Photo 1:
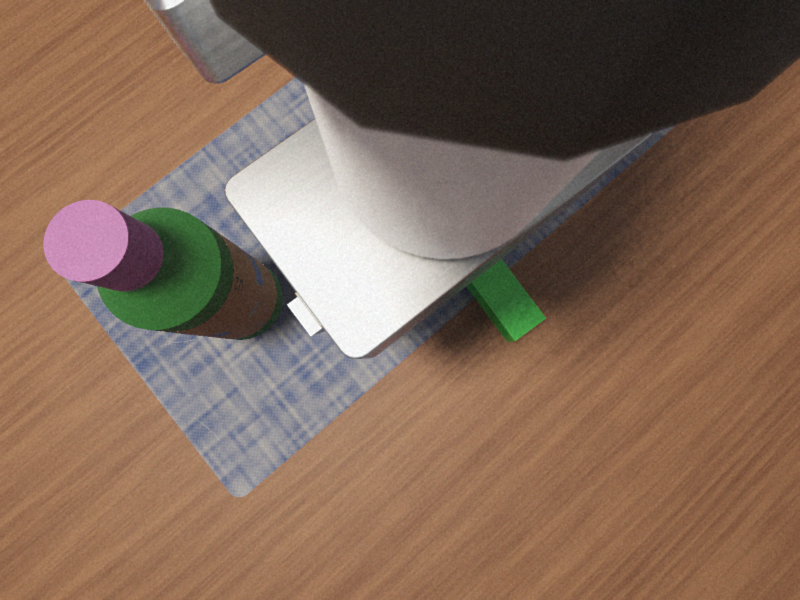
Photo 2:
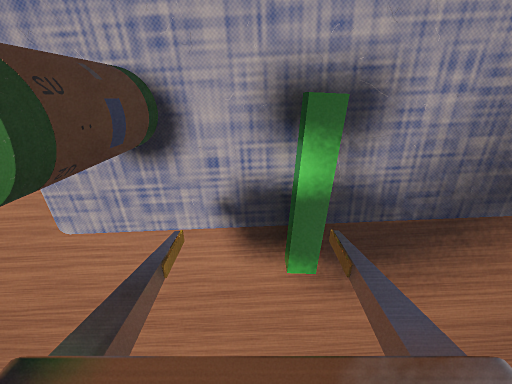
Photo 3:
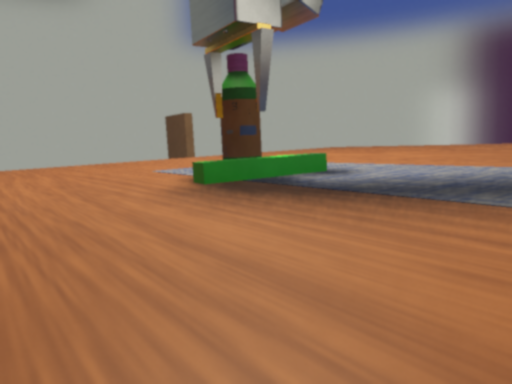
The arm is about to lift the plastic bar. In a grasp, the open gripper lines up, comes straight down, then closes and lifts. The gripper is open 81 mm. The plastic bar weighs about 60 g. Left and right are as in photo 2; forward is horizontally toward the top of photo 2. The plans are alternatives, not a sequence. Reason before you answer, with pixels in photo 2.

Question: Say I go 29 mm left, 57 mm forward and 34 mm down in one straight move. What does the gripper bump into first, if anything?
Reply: Path of the gripper's tip: [256, 235] to [208, 120]
Height above the table: 63 mm to 30 mm
After 50 mm, a finger hits the bottle at [10, 186].
Answer: The bottle

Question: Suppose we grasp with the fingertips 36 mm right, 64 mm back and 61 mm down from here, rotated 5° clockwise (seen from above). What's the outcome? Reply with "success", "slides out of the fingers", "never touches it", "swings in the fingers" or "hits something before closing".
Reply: Open fingertips: [251, 253] and [339, 259]
Their height above the table: 3 mm
Way in: clear.
The fingers overlap it by 16 mm from their tips.
Width at the pads: 24 mm
Once gripped, the pads press on it head-on.
Weight: about 60 g
Center of mass: [310, 193], 66 mm horizontally from the middle of where it's gripped
The pads can hold that.
Answer: success

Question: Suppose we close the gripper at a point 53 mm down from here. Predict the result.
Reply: Open fingertips: [204, 196] and [309, 195]
Their height above the table: 10 mm
Way in: a finger hits the plastic bar at [312, 196].
Answer: A finger hits the plastic bar on the way in.

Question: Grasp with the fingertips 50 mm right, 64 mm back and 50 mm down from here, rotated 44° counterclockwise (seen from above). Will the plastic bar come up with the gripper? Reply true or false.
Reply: Open fingertips: [279, 288] and [353, 237]
Their height above the table: 14 mm
Way in: clear.
The fingers overlap it by 5 mm from their tips.
They meet a corner or a slope.
That's too steep for friction to hold.
Answer: false

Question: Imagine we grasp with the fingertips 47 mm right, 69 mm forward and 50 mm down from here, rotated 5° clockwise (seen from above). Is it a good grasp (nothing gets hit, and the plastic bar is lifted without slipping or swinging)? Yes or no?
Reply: Open fingertips: [267, 93] and [392, 104]
Their height above the table: 14 mm
Way in: clear.
The fingers overlap it by 5 mm from their tips.
Width at the pads: 24 mm
Once gripped, the pads press on it head-on.
Weight: about 60 g
Center of mass: [310, 193], 68 mm horizontally from the middle of where it's gripped
The pads can hold that.
Answer: Yes
